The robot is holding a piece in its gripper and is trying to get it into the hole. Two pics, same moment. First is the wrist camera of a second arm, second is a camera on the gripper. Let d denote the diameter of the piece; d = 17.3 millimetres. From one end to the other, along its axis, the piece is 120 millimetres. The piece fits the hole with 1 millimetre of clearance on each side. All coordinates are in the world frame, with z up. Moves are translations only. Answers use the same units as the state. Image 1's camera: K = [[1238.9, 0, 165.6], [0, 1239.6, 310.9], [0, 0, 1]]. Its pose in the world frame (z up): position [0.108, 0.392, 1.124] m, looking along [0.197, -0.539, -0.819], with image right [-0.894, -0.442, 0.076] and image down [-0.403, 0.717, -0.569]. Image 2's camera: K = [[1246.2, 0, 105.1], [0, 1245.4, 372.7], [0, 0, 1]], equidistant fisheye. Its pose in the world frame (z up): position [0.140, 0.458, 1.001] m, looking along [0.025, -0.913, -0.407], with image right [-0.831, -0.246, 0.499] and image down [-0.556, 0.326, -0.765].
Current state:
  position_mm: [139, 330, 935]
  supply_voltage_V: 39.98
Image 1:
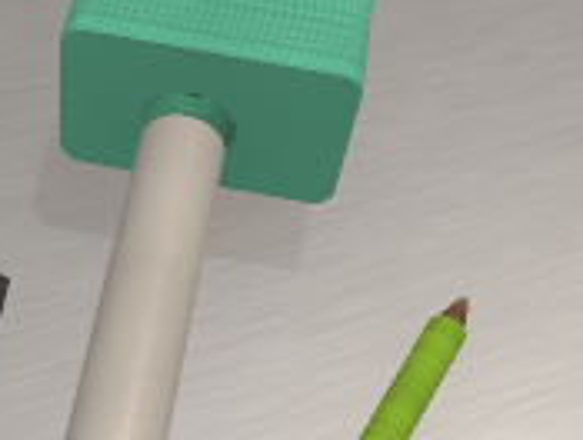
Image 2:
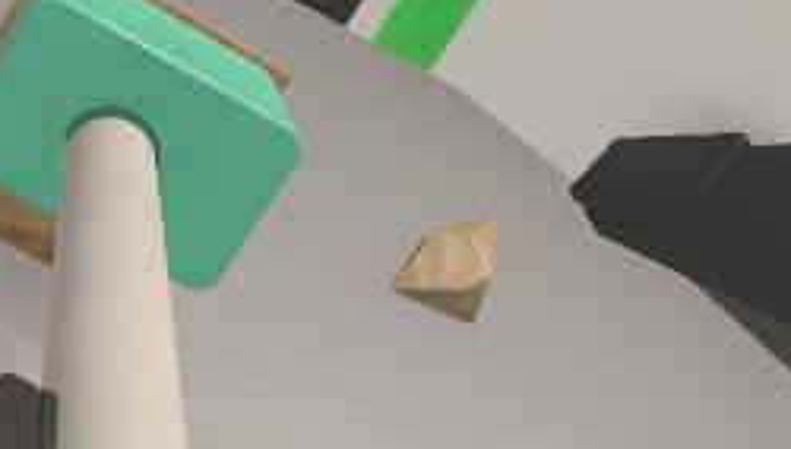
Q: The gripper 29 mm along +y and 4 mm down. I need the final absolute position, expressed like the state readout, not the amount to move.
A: [139, 359, 931]

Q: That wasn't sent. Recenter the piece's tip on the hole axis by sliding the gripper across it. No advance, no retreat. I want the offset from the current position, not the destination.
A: [0, 0, 0]
